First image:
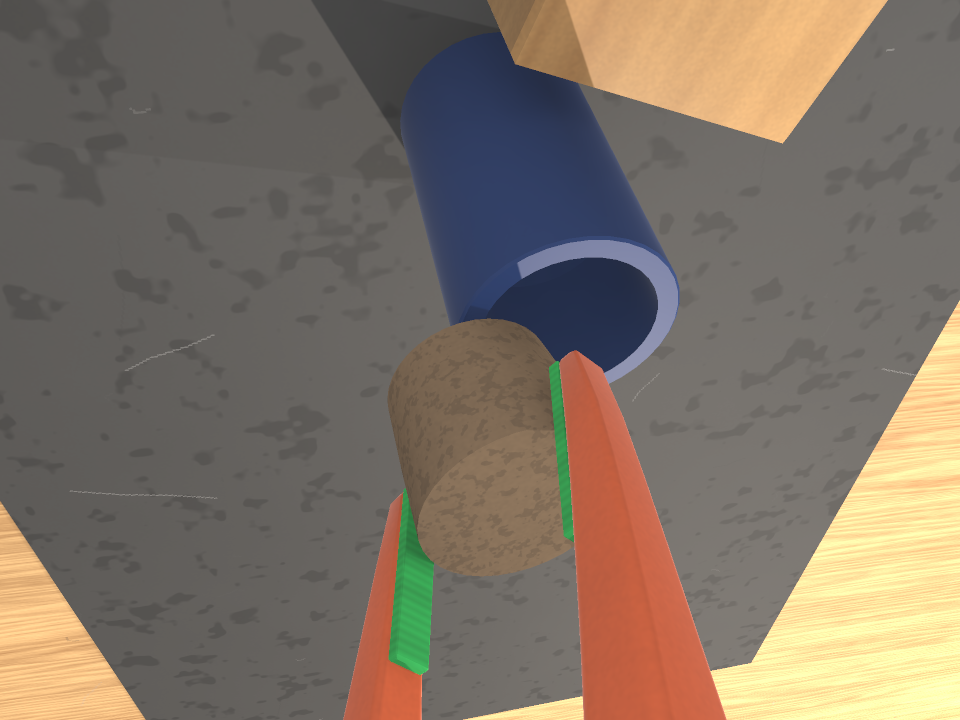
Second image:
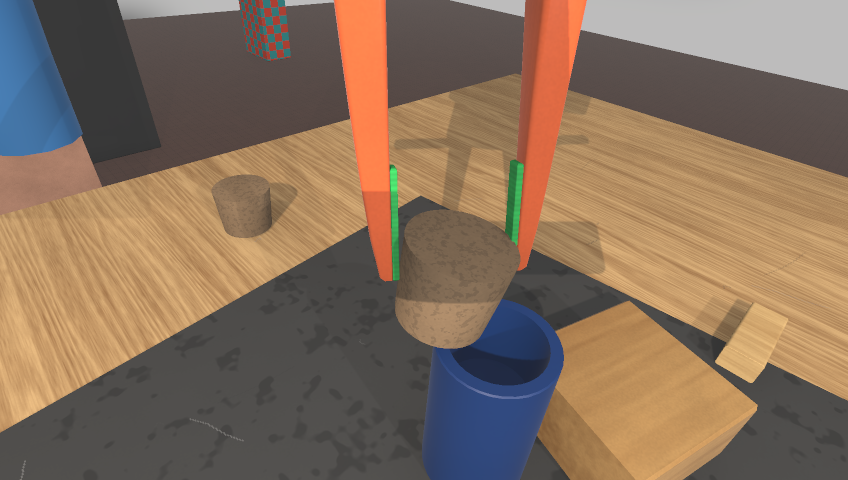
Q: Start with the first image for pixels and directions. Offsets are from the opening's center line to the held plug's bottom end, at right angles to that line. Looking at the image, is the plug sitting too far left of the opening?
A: Yes
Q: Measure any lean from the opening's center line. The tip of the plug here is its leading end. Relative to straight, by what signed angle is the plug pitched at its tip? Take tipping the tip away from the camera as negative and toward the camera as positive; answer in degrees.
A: -4°
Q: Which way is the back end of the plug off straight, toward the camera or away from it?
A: Toward the camera, by 4°.
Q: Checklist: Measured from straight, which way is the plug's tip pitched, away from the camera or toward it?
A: The tip is pitched 4° away from the camera.
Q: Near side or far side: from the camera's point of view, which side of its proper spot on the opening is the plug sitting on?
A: Far side
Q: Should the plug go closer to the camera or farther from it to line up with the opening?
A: Closer
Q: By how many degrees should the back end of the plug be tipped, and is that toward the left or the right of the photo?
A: 7°, toward the left.
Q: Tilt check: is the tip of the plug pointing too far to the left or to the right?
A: left
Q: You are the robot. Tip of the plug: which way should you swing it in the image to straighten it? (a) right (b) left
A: a
